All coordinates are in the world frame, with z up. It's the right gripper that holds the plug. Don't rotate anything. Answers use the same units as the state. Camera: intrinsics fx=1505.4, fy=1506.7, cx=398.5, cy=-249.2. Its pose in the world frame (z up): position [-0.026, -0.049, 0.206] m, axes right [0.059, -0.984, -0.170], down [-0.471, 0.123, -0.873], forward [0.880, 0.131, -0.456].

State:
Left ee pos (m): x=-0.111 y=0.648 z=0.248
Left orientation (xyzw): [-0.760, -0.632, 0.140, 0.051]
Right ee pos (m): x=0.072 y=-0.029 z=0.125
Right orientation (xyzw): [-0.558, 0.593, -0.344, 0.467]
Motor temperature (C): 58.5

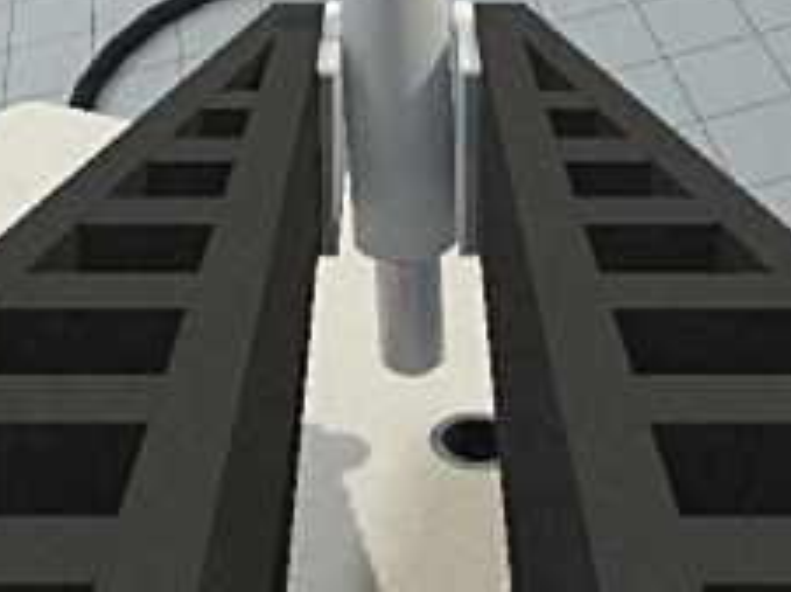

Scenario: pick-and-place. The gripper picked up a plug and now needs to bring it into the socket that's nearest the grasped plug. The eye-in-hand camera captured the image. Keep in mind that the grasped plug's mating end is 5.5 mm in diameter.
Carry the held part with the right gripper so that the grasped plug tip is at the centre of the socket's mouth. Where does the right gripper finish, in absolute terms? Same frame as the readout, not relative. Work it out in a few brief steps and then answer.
Now at x=0.072 y=-0.029 z=0.125
Move by x=-0.002 y=-0.004 z=-0.008
x: 0.072 - 0.002 = 0.070
y: -0.029 - 0.004 = -0.033
z: 0.125 - 0.008 = 0.117
Answer: x=0.070 y=-0.033 z=0.117

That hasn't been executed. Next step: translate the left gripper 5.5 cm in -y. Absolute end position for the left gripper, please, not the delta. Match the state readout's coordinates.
x=-0.111 y=0.593 z=0.248
